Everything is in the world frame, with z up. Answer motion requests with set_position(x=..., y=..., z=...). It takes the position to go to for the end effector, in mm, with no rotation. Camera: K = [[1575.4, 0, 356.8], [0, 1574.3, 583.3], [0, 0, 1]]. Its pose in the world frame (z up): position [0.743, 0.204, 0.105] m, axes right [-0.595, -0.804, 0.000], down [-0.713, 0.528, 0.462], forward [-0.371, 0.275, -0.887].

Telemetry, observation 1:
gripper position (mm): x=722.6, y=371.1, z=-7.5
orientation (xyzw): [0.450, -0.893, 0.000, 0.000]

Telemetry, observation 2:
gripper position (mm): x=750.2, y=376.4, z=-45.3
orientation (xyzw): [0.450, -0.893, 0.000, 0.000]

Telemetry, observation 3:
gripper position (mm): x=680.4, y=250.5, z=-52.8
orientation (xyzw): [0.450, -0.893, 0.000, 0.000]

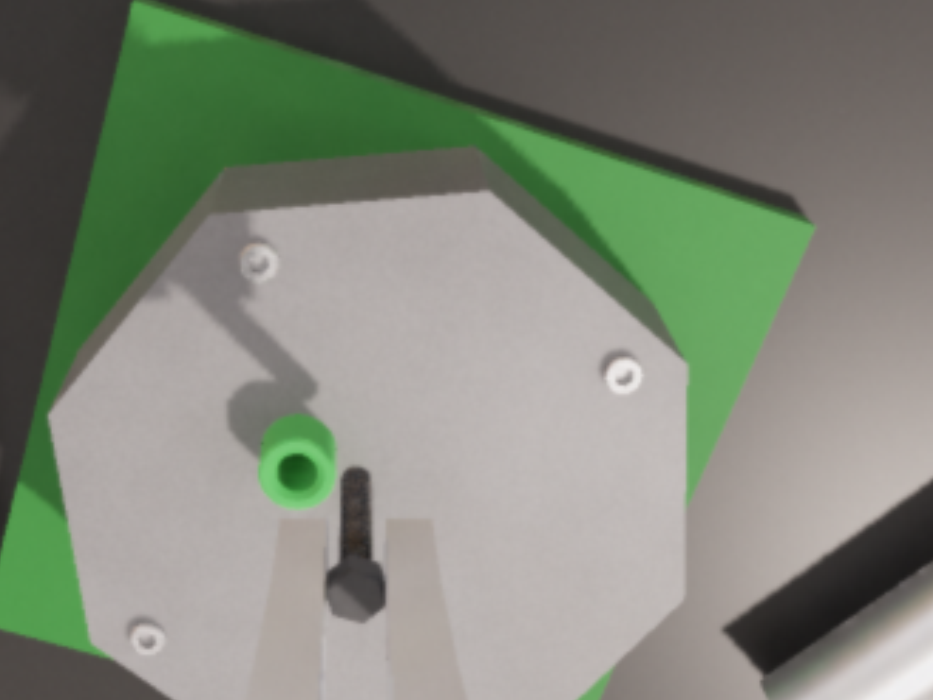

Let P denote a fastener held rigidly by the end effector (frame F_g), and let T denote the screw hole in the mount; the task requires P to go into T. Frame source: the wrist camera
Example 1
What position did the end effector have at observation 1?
x=722.6, y=371.1, z=-7.5
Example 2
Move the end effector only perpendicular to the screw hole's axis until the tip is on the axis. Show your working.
Now at x=680.4, y=250.5, z=-52.8
Move by x=3.6, y=6.8, z=0.0
x: 680.4 + 3.6 = 684.0
y: 250.5 + 6.8 = 257.3
z: -52.8 + 0.0 = -52.8
So: set_position(x=684.0, y=257.3, z=-52.8)
